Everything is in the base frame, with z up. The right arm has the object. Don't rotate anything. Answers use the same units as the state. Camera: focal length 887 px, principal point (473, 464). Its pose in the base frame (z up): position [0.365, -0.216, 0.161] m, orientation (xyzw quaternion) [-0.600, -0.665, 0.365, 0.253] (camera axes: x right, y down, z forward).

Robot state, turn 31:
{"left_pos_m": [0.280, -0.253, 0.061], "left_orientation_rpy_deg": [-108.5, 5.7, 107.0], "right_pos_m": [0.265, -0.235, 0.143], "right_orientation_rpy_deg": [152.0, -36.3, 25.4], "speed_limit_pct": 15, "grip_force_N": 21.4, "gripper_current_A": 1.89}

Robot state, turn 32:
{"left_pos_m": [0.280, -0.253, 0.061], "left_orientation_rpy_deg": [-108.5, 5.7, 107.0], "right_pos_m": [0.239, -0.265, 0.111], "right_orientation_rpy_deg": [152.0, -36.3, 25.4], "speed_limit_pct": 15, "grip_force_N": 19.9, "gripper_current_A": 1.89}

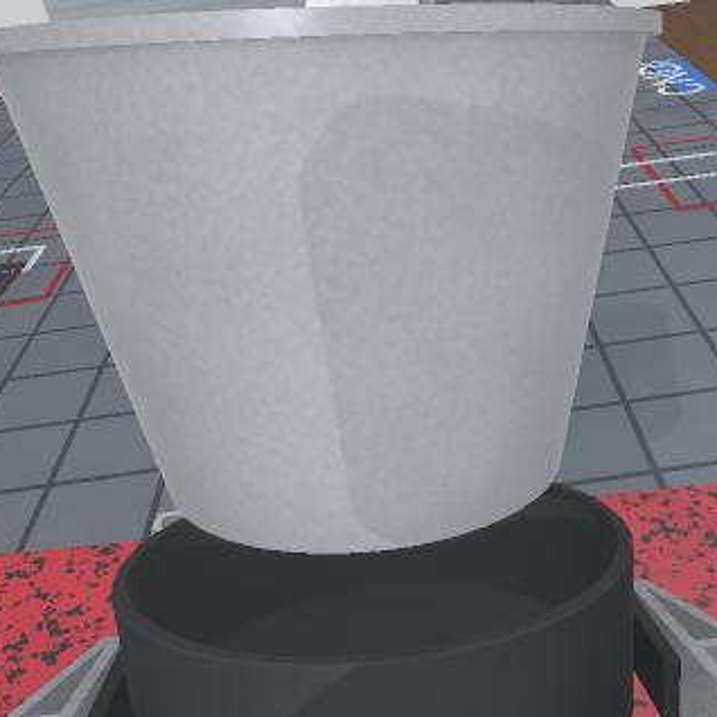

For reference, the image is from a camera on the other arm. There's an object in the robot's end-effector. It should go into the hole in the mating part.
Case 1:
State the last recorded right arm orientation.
[152.0, -36.3, 25.4]
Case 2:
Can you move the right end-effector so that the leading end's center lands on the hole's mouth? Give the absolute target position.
[0.246, -0.264, 0.102]
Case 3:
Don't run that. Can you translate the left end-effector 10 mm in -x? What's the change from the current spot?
[-0.010, 0.000, 0.000]
